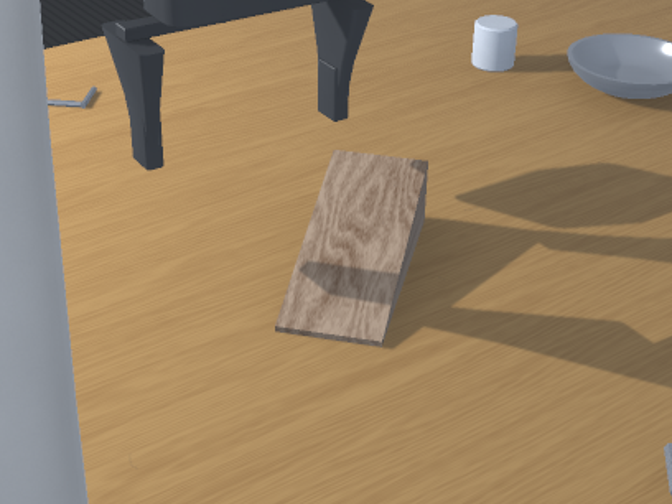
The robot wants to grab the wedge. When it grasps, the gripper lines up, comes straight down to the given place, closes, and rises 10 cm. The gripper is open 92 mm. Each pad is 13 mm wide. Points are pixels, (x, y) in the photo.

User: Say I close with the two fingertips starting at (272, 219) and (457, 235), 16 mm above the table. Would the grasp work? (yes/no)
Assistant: yes
